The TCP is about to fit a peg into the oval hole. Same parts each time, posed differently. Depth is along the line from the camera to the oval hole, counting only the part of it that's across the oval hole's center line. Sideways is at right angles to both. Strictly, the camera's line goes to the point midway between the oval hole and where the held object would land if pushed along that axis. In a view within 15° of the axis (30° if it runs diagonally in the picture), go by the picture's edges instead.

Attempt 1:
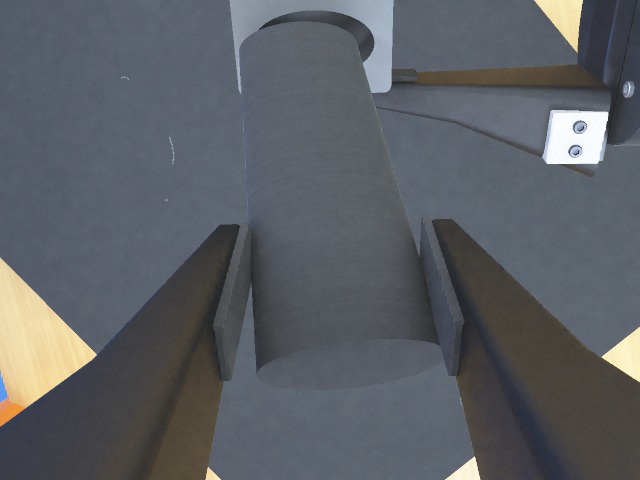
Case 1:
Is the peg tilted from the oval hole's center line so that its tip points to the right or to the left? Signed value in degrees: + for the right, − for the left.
-7
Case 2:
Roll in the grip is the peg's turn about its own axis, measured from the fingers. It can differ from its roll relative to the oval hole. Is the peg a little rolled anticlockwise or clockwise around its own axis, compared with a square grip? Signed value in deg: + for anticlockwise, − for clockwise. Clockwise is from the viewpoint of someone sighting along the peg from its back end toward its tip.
-2
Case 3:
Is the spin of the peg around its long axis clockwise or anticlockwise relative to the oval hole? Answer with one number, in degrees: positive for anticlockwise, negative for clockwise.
-1
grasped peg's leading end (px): (298, 49)

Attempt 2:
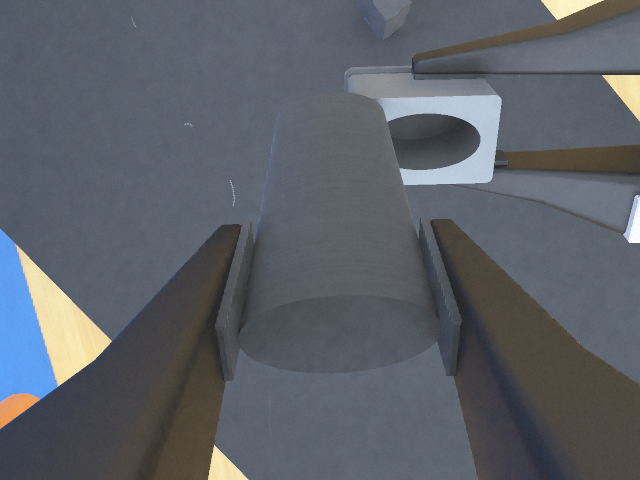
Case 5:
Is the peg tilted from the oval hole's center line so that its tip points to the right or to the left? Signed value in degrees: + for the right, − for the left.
0
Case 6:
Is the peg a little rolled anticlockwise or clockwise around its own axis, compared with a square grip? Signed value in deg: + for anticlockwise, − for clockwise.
3
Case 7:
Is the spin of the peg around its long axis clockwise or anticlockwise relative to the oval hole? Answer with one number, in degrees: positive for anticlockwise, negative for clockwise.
3
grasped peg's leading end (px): (330, 118)

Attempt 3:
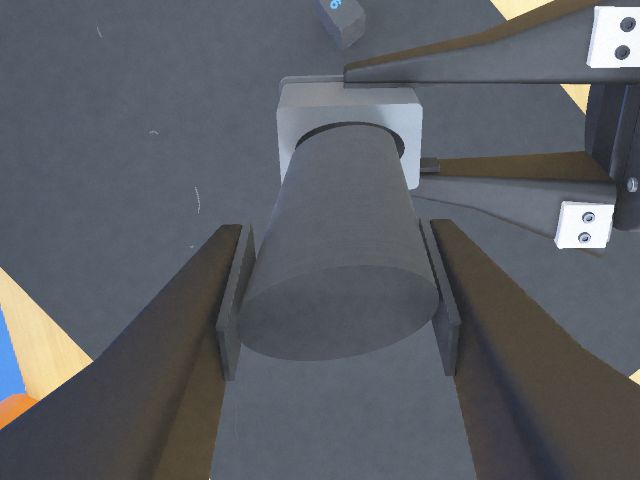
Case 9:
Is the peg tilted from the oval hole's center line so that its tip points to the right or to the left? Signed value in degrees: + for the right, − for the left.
1
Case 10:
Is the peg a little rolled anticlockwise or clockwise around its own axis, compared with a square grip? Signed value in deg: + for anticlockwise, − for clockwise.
11
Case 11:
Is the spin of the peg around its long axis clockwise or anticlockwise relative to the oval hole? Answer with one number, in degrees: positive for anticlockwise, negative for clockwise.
11
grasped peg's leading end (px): (342, 153)

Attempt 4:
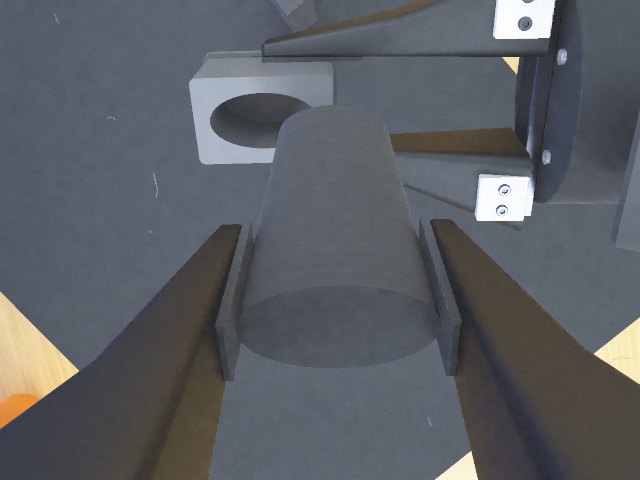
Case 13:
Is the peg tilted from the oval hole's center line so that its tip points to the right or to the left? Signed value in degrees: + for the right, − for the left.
0
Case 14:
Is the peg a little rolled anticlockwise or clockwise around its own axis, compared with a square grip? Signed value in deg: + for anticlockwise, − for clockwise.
0
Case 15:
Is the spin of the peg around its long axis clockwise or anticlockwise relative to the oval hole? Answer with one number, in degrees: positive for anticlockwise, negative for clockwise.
0
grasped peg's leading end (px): (333, 131)

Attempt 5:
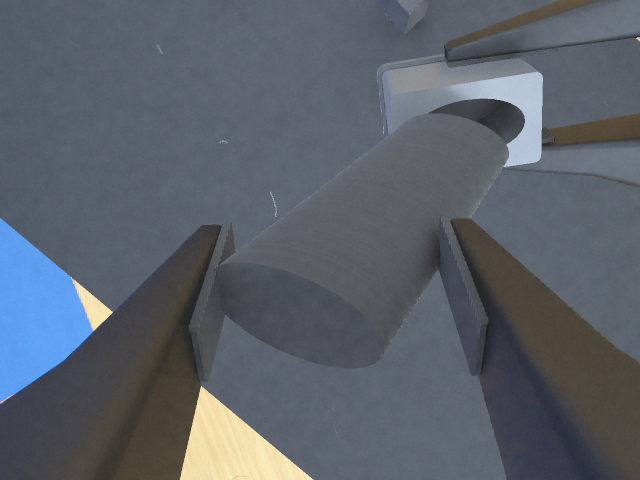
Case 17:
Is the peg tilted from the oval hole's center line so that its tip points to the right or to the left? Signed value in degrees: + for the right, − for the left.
20
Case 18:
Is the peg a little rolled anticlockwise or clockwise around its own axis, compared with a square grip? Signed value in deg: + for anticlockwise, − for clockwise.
-9
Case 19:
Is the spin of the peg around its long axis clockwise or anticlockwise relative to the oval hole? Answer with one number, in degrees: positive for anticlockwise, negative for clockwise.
-15
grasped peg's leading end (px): (453, 143)

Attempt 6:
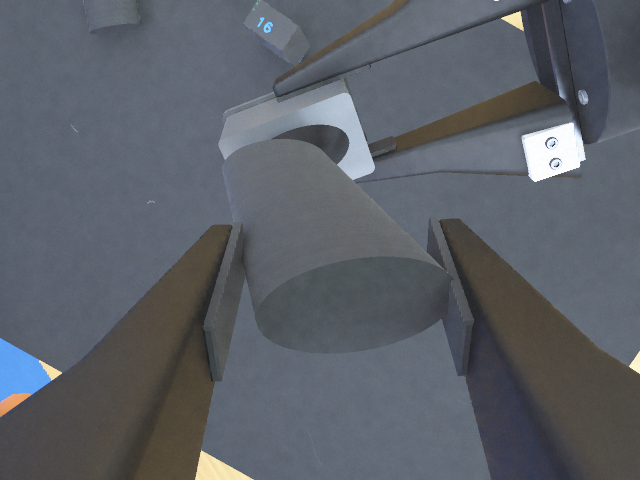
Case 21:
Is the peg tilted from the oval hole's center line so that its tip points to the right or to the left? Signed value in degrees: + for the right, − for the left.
-8
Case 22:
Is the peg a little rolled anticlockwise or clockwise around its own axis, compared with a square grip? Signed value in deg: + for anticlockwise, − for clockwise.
1
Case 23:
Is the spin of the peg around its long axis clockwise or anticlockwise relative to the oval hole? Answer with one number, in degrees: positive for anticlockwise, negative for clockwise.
-18
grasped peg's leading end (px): (275, 165)

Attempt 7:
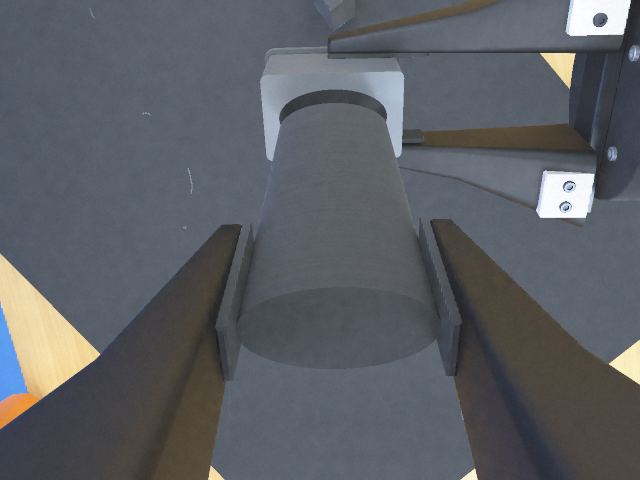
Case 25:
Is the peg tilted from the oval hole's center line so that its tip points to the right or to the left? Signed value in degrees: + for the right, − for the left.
0
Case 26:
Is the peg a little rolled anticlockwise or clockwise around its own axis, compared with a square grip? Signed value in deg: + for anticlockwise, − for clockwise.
0
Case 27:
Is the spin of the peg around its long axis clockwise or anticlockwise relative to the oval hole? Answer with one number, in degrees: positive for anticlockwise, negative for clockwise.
0
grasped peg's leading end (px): (333, 129)

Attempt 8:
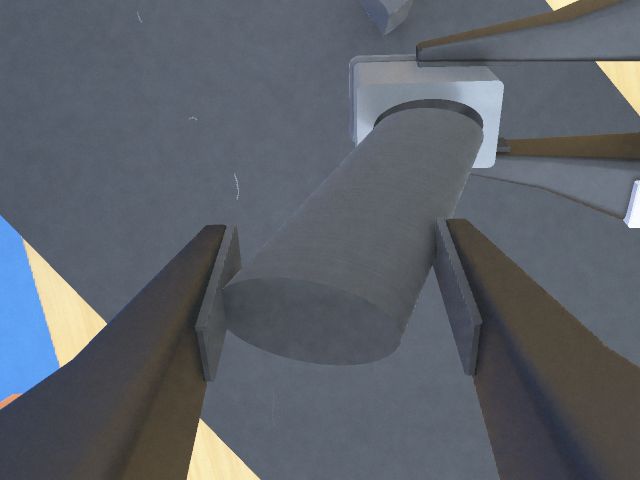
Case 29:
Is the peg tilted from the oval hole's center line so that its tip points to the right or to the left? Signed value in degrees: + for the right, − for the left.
18
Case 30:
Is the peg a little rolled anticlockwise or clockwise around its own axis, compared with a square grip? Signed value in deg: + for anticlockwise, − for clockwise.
3
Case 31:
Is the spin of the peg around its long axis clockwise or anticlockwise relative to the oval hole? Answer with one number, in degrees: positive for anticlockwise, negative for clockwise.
3
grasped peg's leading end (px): (427, 135)
